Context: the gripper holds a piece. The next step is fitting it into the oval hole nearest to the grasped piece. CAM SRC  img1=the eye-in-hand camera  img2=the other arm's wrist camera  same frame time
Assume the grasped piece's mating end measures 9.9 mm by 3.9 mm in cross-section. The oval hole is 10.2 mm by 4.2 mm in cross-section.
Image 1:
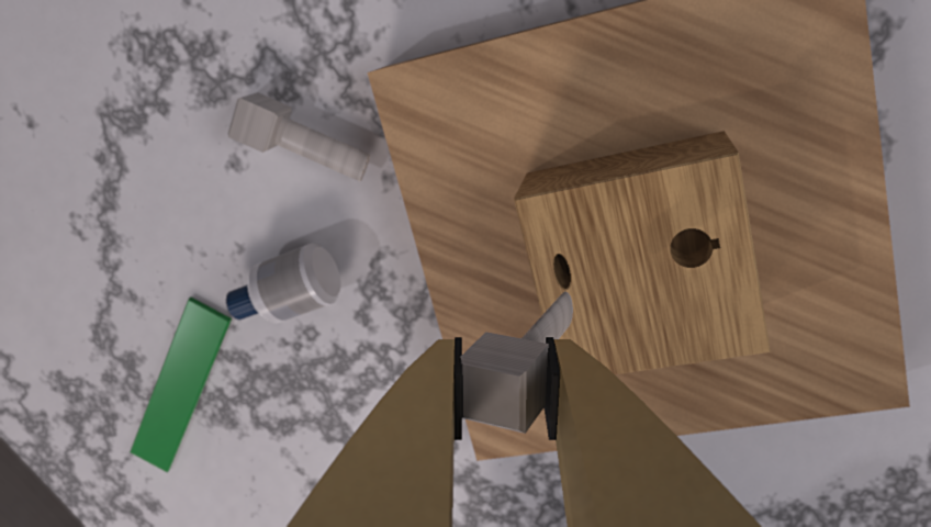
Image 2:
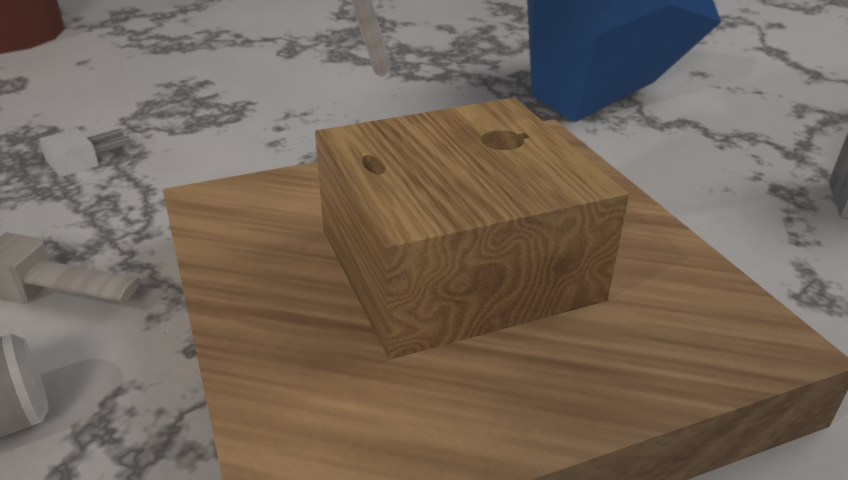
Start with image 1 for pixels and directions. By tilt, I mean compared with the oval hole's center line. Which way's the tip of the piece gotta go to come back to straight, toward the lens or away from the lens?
Away

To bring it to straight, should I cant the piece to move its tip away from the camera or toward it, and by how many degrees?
Tip away from the camera, 4°

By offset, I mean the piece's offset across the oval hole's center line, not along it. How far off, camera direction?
0.8 mm too far from the camera.

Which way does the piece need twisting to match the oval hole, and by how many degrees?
Counterclockwise, 14°

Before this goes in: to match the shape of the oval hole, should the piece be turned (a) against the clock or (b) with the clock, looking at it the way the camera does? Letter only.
a

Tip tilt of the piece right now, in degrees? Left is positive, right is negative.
-14°

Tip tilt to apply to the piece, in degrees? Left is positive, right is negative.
+14°

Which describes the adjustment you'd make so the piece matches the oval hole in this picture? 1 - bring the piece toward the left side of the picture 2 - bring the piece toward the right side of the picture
1
